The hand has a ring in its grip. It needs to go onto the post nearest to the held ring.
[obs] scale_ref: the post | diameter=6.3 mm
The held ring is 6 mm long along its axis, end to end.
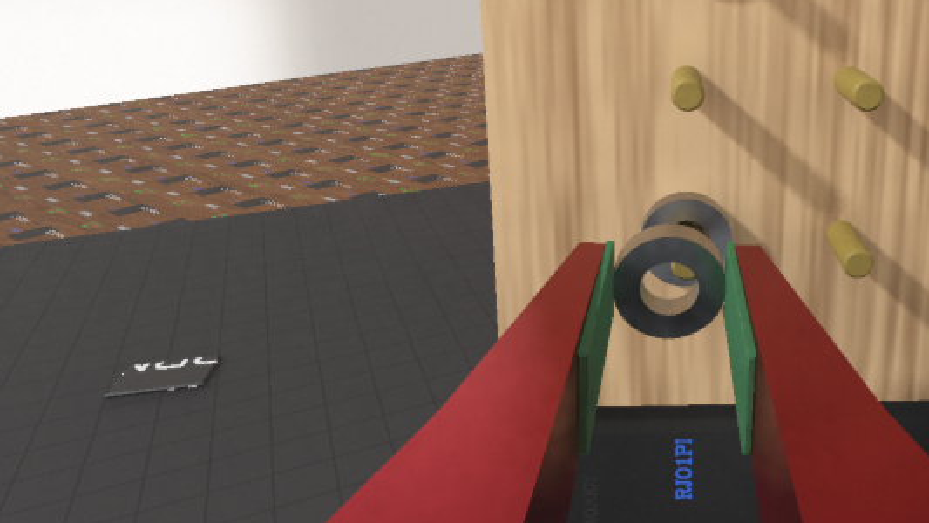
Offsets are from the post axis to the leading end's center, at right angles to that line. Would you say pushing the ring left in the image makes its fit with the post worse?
Yes

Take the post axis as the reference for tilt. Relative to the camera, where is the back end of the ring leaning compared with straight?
Away from the camera

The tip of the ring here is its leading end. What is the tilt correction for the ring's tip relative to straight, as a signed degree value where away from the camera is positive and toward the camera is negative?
+4°

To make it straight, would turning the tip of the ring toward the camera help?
No

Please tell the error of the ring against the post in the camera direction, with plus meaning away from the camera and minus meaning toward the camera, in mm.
-3.6 mm

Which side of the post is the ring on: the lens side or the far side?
the lens side

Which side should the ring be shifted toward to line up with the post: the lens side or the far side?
the far side
